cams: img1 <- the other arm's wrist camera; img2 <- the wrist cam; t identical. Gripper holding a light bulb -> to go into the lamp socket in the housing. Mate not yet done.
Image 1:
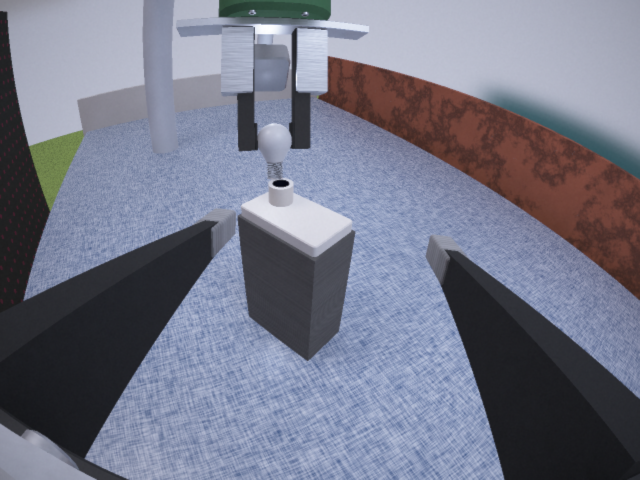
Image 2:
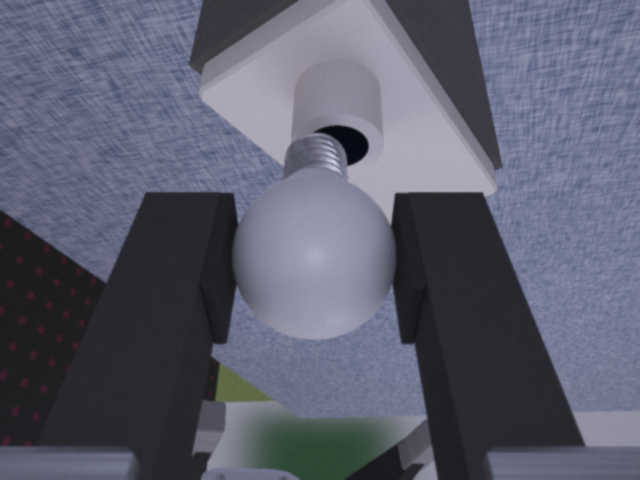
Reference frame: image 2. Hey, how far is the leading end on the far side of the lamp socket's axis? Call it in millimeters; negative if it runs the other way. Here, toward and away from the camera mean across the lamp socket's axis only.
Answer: -1.2
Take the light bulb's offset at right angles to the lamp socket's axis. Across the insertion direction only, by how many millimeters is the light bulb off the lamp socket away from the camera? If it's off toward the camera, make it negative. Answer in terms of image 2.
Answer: -1.2 mm
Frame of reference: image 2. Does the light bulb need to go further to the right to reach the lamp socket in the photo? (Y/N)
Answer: Y
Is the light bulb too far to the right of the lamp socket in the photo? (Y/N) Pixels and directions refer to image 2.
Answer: N
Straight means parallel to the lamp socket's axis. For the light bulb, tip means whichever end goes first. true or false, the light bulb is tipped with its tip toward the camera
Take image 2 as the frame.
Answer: false
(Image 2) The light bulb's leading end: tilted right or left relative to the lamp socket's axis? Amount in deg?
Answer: 1° left
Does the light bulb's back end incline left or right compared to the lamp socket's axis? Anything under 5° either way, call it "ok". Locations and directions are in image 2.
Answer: ok
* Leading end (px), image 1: (275, 178)
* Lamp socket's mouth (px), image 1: (280, 183)
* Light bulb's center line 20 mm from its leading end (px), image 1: (274, 150)
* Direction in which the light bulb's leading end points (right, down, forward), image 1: [0.00, 0.94, 0.33]
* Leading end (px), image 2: (315, 158)
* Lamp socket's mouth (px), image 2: (337, 147)
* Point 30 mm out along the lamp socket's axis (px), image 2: (336, 287)
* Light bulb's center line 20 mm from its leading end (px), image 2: (314, 227)
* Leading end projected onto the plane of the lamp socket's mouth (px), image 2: (316, 143)
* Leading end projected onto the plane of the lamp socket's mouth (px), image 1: (275, 183)
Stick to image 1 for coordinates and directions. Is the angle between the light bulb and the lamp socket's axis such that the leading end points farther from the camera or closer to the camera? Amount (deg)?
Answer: 18° closer
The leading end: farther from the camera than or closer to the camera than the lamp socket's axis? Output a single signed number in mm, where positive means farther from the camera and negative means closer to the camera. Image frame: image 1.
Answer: 0.6
